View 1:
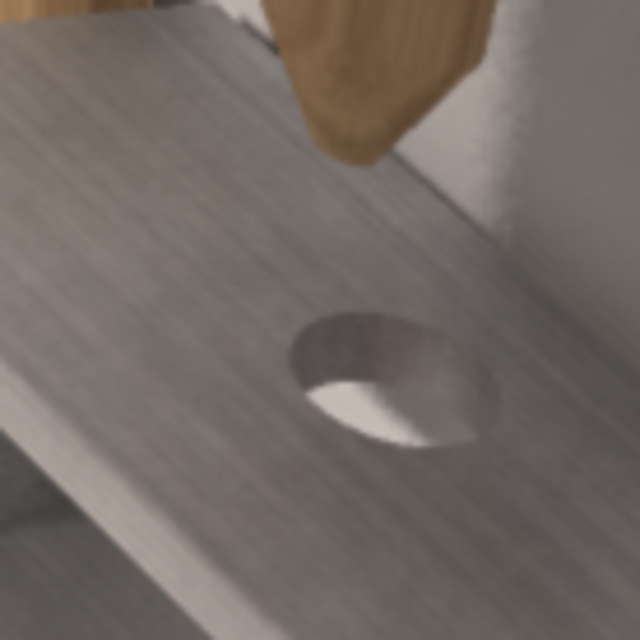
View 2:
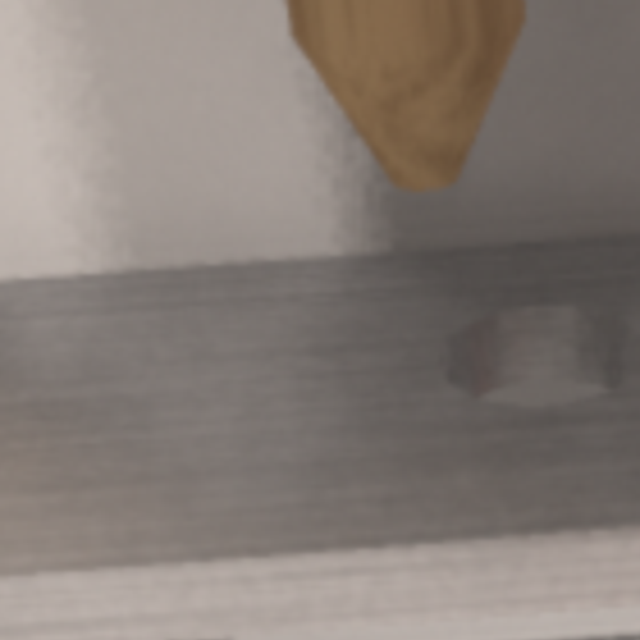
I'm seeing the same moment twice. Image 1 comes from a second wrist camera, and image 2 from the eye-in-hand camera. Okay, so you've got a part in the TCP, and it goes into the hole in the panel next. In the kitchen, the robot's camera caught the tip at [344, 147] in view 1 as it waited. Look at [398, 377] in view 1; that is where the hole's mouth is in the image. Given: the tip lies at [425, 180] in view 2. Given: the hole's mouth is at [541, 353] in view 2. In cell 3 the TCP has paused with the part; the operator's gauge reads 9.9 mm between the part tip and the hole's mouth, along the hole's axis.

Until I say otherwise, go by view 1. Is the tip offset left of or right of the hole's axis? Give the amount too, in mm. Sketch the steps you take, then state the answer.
Tip at [344, 147], hole at [398, 377]
Gap along the axis ≈ 9.9 mm
Pushed straight in, it lands at [328, 321]
Its miss has a component of 76.2 px left
Scale that way ≈ 18.49 px/mm
Offset = 76.2 / 18.49 = 4.1 mm
So: left, 4.1 mm
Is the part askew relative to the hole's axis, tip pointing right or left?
left
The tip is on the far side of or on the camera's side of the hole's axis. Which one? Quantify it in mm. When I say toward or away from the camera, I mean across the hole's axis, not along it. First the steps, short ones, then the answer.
View 1: tip at [344, 147], hole at [398, 377]
View 2: tip at [425, 180], hole at [541, 353]
Let g be the gap along the axis, d the offset away from view 1's camera, and s the offset to the right in view 1
s ≈ -4.1 mm
In view 1 it looks 10.3 mm out along the axis: 0.83 g + 0.55 d + 0.01 s = 10.3
In view 2 it looks -5.5 mm across the axis (right is positive): -0.74 d + 0.67 s = -5.5
Solving: g = 10.0 mm, d = 3.7 mm
So: far side, 3.7 mm
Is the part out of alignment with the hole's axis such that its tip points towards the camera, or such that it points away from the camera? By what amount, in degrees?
towards, 3 degrees
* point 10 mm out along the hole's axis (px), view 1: [421, 206]
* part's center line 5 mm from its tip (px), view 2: [413, 70]
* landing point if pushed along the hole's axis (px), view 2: [447, 364]
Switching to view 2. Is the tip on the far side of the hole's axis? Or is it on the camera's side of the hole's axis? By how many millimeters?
camera's side, 0.4 mm
